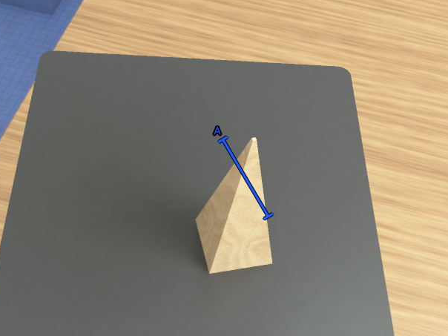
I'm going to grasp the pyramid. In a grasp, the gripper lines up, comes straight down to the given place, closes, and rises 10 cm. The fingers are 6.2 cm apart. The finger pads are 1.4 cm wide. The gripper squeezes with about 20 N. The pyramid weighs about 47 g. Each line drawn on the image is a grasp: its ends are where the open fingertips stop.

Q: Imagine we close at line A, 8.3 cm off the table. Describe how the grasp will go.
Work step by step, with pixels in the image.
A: Open fingertips: (222, 139) and (268, 216)
Way in: clear.
The fingers overlap it by 2.8 cm from their tips.
Width at the pads: 1.4 cm
Once gripped, the pads press on it about 10° from head-on.
Weight: about 47 g
Center of mass: (237, 218), 0.2 cm horizontally from the middle of where it's gripped
The pads can hold that.
Answer: It's held firmly, and lifts cleanly.
